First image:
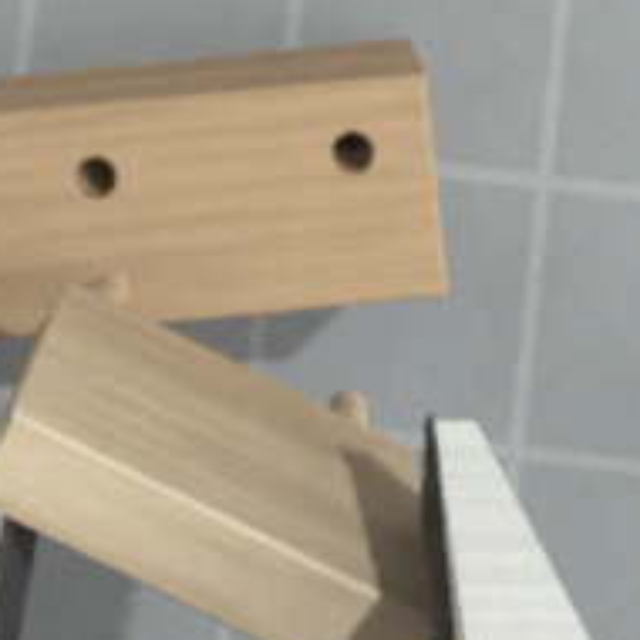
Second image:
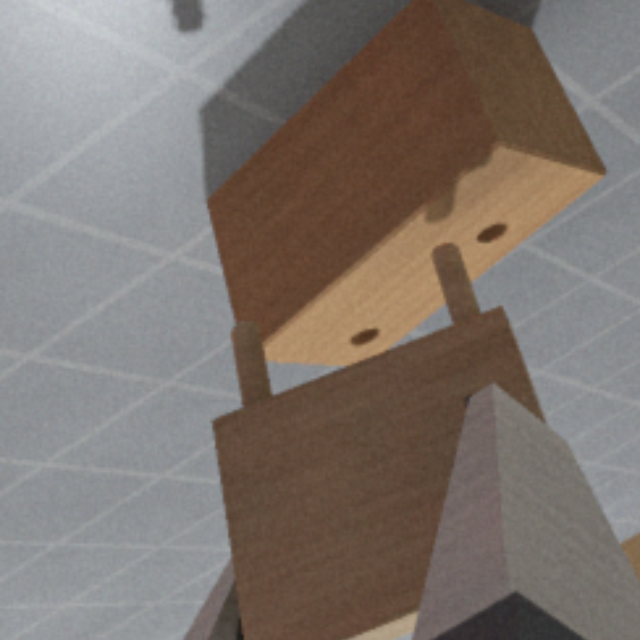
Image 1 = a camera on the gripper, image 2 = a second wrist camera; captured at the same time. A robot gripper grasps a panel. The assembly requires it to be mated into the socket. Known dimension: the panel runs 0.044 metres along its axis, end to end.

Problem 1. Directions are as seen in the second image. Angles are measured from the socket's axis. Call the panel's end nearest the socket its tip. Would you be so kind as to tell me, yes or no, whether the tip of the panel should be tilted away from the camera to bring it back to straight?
No
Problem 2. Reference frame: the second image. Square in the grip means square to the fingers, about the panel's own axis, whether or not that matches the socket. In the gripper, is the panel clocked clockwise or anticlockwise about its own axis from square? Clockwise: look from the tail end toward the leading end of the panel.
Clockwise
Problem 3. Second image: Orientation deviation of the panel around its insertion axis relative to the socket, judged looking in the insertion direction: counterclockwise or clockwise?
clockwise
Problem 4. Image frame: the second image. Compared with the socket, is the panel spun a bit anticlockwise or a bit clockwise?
clockwise
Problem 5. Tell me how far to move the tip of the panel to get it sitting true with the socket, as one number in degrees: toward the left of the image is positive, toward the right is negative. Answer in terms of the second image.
3°
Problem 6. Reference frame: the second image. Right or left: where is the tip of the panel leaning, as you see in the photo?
right
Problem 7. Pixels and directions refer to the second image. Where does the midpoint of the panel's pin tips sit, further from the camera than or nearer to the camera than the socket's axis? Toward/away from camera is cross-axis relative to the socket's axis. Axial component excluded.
Nearer
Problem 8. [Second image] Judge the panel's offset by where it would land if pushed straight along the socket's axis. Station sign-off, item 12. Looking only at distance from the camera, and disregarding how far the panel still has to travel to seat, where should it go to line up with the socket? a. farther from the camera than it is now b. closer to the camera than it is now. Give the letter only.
a
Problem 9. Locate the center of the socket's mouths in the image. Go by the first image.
x=223, y=166
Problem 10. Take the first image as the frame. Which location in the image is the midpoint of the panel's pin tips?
x=229, y=346
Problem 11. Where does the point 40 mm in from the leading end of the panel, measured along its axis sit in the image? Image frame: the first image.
x=208, y=537
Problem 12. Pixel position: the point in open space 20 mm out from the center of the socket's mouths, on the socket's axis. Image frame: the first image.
x=211, y=209
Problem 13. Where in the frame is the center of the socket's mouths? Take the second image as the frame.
x=427, y=286
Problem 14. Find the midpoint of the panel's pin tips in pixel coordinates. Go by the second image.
x=344, y=287
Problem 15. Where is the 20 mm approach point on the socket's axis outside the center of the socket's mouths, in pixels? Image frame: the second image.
x=471, y=406
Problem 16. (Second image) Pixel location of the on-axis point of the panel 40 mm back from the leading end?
x=418, y=579
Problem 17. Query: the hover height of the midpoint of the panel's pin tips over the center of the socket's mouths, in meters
0.003 m
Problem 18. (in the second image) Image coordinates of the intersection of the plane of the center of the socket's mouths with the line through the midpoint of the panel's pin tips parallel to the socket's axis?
x=338, y=270
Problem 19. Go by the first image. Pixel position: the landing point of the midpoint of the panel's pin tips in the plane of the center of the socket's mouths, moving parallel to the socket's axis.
x=230, y=338
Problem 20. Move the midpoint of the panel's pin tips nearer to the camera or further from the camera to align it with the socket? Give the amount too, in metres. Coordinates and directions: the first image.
Nearer, 0.020 m
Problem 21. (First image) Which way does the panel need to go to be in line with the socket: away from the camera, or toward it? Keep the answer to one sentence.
It needs to go toward the camera.
